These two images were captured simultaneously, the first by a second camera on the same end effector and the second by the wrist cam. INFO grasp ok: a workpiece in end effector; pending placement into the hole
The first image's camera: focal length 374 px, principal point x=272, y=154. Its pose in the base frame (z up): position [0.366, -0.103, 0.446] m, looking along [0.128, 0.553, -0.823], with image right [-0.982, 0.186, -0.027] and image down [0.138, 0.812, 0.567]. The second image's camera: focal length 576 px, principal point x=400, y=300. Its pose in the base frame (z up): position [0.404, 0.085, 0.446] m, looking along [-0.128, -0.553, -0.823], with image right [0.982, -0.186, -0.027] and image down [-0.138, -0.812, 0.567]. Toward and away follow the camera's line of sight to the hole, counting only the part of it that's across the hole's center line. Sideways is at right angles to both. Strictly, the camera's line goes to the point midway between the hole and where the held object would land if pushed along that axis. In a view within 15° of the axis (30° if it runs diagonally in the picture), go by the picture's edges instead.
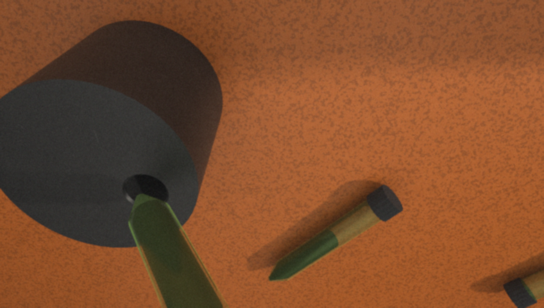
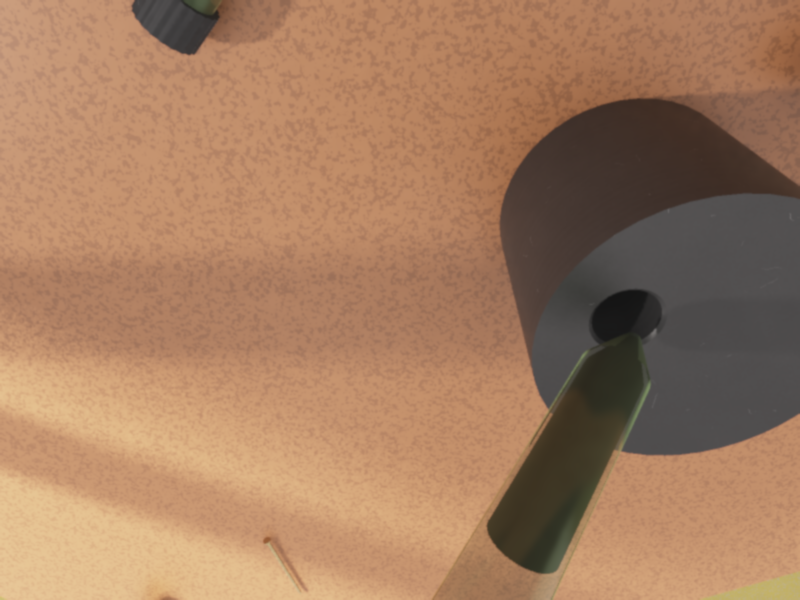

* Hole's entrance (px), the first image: x=145, y=192
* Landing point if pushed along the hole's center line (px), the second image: x=626, y=325

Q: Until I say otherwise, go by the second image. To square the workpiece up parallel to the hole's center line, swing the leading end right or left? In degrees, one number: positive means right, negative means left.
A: -29
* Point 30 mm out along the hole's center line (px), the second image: x=669, y=404
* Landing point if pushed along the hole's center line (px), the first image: x=145, y=189
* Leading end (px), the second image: x=632, y=339
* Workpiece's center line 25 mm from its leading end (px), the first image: x=158, y=234
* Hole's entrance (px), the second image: x=627, y=320
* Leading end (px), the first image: x=140, y=197
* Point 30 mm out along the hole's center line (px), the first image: x=120, y=246

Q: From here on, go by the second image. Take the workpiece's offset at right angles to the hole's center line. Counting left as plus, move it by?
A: -1 mm

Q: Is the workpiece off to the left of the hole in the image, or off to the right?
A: It's off to the left.
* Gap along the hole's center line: 6 mm
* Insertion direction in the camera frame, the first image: [0.03, -0.57, 0.82]

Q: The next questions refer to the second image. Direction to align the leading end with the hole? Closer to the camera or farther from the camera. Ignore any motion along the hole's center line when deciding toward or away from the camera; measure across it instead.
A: Closer

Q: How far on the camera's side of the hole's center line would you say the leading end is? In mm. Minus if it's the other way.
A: -1
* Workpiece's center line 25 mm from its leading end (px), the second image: x=598, y=402
